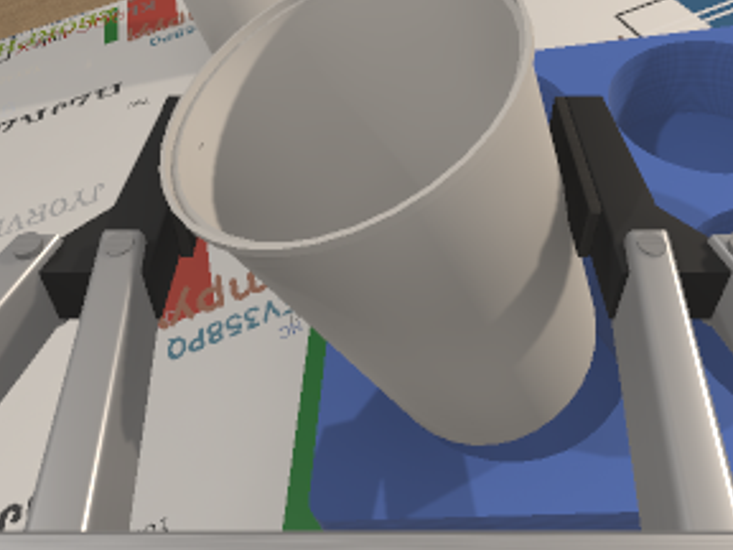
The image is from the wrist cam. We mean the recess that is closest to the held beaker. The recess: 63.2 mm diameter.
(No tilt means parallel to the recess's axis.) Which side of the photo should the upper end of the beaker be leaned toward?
The right.
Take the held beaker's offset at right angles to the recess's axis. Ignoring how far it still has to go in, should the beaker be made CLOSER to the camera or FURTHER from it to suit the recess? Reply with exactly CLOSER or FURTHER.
FURTHER
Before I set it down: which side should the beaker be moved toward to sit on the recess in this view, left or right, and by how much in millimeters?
Right, 5 millimeters
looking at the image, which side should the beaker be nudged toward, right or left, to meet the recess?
right
